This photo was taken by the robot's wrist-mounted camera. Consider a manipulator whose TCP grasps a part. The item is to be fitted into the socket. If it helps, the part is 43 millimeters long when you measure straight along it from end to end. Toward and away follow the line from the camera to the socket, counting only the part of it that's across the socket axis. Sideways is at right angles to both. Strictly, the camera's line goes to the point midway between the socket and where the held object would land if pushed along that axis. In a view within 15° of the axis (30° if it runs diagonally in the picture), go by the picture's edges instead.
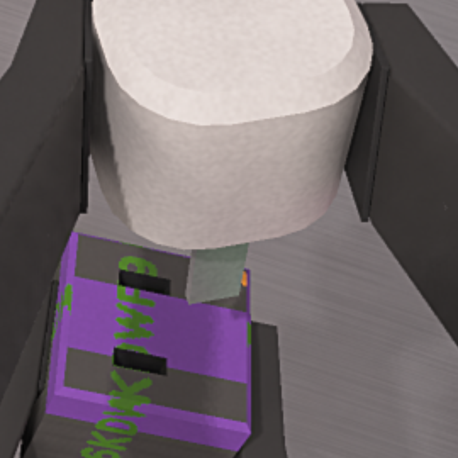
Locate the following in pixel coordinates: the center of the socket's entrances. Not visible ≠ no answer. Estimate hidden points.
(142, 321)
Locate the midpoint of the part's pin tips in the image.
(197, 253)
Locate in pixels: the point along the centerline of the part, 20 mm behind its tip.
(212, 153)
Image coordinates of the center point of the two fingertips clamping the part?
(217, 72)
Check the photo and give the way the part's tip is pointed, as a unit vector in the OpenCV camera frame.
[0.00, 0.67, 0.74]
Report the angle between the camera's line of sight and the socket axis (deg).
34°
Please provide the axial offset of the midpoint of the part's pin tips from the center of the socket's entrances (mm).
23.1 mm
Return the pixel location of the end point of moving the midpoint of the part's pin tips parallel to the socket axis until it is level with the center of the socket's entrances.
(146, 344)
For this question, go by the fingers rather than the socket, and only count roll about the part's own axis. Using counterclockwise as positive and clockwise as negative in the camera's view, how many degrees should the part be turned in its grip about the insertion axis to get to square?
-14°
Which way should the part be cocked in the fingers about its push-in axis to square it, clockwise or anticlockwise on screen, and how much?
clockwise, 14°
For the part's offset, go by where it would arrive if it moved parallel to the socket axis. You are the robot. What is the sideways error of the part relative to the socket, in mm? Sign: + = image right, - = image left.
+2.0 mm
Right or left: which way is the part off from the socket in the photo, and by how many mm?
Right, 2.0 mm
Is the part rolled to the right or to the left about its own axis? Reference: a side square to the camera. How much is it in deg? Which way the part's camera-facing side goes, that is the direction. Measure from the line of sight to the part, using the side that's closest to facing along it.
right, 23°
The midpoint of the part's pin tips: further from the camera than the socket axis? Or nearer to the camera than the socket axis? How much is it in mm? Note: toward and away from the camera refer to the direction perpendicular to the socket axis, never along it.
nearer, 3.1 mm
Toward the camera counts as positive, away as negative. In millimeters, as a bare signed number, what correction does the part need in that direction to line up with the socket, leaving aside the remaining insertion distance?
-3.1
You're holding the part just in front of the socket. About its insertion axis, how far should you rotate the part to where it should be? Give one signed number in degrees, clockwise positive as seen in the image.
+17°
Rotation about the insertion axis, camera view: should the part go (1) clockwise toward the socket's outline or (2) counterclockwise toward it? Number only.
1
